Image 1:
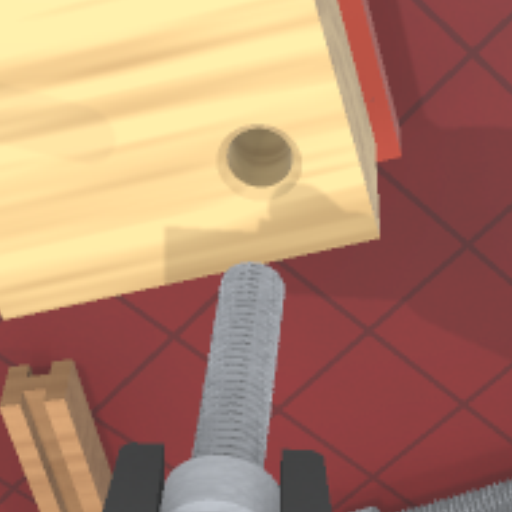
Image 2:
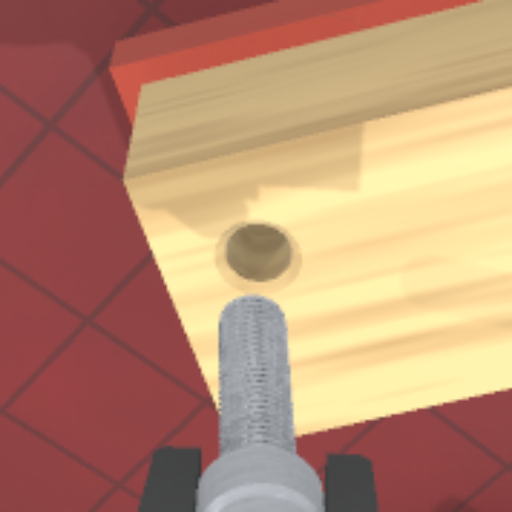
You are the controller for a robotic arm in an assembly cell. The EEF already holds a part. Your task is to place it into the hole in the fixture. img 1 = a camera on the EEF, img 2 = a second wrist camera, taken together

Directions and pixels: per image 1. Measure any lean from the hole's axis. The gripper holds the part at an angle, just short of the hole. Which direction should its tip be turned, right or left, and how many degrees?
Left, 2.8 degrees
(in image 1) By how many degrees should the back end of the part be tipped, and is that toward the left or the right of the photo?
2.8°, toward the right.
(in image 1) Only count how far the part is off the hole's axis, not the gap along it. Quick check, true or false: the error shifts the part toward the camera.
False
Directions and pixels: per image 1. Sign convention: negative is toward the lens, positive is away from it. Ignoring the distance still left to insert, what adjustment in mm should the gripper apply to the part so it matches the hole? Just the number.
-4.5
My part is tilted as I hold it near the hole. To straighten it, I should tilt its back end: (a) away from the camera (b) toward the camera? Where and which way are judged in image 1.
b
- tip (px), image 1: (253,286)
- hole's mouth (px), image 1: (259,163)
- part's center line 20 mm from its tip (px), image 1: (237,397)
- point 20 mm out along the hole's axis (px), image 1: (254,246)
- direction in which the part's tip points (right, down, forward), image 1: [0.01, -0.73, 0.68]
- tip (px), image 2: (252,323)
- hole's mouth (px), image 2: (258,258)
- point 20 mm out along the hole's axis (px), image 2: (253,346)
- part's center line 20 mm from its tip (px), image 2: (256,415)
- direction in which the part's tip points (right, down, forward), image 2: [-0.13, -0.58, 0.80]
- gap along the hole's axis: 21.8 mm
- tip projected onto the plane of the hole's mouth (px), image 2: (258,227)
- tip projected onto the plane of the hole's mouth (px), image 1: (258,193)
